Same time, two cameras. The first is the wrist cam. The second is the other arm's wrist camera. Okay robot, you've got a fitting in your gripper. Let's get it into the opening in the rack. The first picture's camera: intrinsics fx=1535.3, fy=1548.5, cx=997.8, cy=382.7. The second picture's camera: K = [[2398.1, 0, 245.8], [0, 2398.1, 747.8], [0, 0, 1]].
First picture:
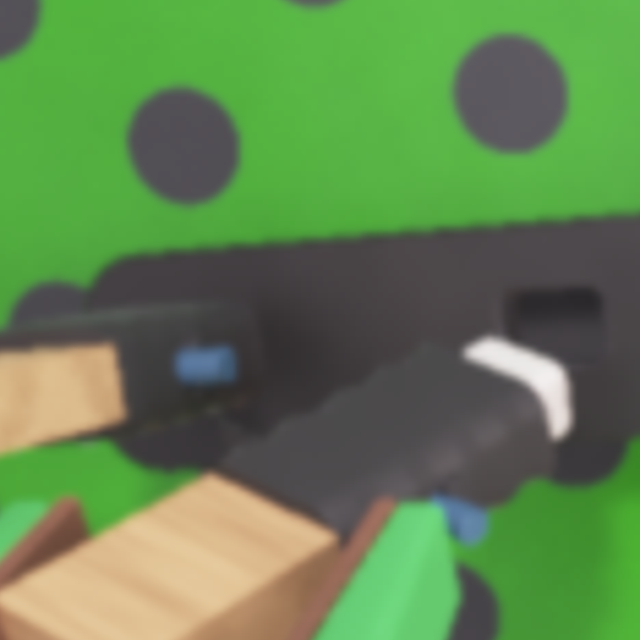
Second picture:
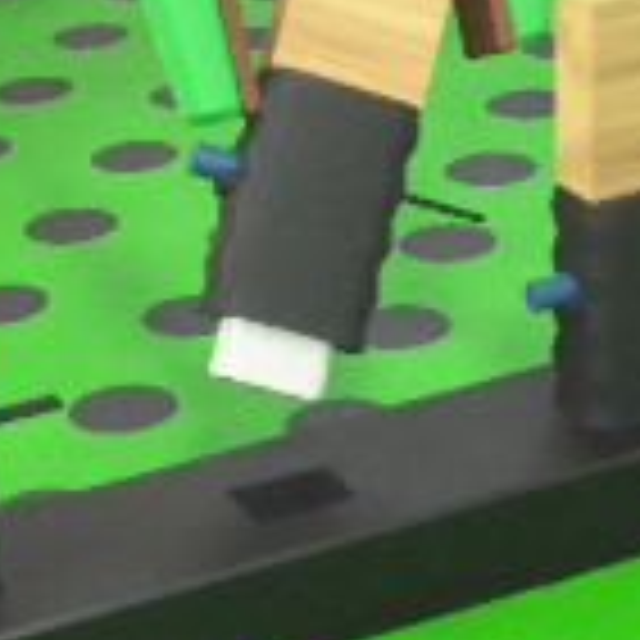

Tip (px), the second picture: (263, 388)
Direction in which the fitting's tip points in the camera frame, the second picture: [-0.25, 0.96, 0.10]
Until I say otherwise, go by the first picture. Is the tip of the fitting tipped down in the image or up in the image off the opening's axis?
Up
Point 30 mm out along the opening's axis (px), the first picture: (443, 362)
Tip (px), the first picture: (527, 384)
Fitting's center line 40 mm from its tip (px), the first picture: (194, 589)
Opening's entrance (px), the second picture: (291, 491)
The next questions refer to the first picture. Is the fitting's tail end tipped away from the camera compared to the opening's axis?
Yes
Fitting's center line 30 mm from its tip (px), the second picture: (335, 104)
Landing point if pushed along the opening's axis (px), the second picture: (270, 473)
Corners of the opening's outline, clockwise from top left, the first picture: (496, 293), (598, 285), (606, 362), (505, 370)
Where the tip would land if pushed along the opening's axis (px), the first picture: (558, 371)
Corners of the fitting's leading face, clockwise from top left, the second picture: (208, 375), (222, 375), (320, 401), (303, 400)
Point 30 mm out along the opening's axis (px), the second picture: (271, 221)
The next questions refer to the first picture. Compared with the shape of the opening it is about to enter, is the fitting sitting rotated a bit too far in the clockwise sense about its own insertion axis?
Yes
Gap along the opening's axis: 1.0 cm
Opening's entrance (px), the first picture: (551, 328)
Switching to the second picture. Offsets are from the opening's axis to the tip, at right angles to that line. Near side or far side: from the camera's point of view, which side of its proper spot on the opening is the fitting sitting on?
Far side
